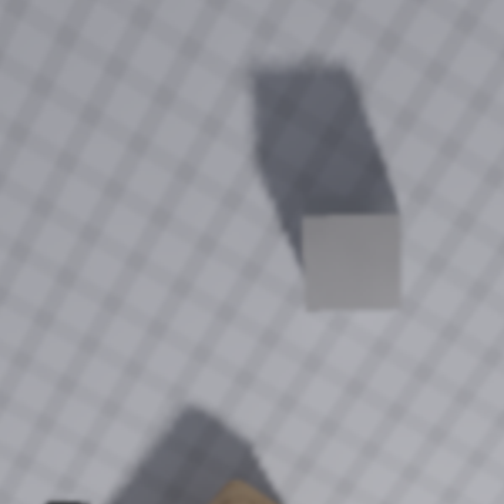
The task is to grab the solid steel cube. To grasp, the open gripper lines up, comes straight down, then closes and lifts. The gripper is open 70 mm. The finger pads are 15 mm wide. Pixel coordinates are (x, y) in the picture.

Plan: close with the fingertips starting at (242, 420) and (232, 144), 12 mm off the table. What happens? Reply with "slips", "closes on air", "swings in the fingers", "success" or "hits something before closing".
closes on air
